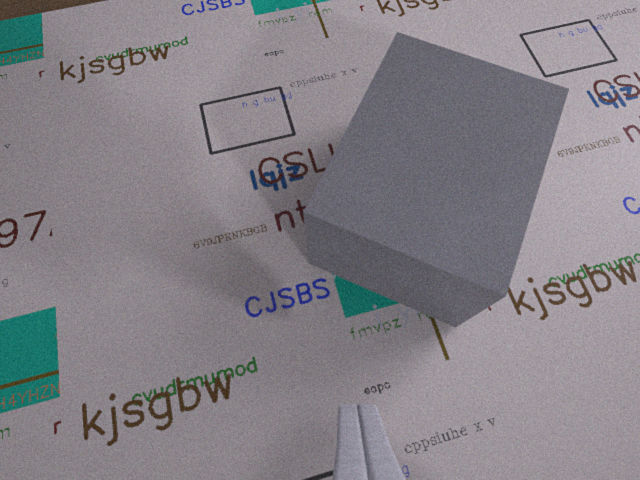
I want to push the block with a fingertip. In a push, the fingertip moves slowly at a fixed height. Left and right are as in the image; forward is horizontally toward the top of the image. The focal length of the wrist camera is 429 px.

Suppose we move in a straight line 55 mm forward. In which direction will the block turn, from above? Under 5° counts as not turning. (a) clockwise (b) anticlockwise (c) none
a

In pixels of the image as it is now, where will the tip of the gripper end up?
[350, 231]

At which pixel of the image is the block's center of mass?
[427, 183]

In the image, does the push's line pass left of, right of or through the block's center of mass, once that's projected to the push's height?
Left of it
